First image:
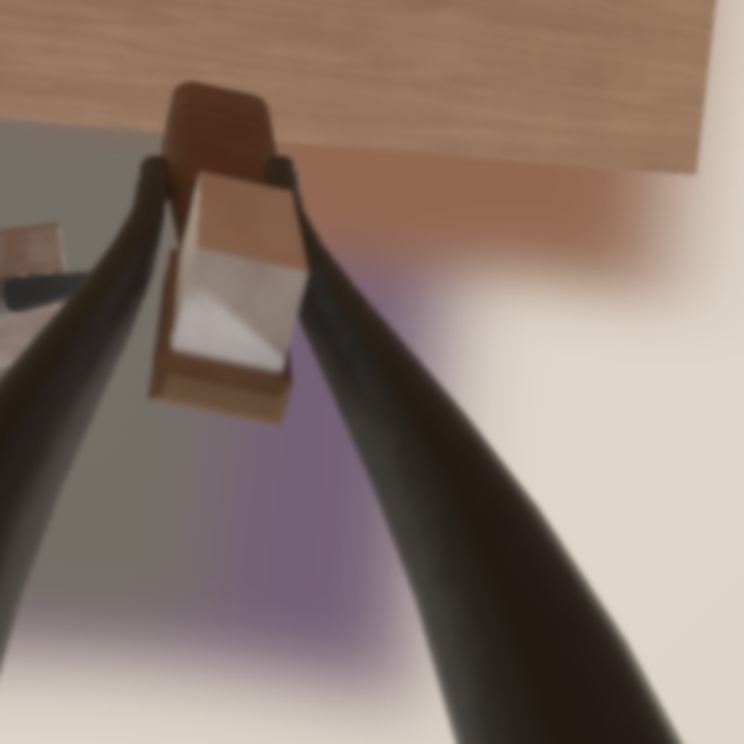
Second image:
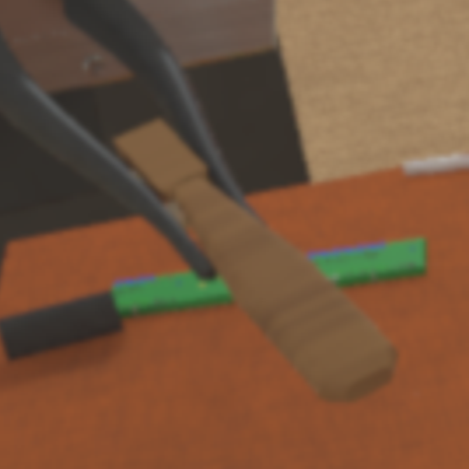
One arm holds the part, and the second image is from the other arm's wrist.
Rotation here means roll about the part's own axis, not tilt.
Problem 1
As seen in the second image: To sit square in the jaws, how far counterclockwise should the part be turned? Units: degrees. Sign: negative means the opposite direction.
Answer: -13

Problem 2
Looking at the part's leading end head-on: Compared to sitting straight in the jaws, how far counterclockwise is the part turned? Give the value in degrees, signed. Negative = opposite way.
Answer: 13

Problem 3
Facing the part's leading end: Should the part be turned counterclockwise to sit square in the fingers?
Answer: No

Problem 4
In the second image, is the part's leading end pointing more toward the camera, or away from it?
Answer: Toward
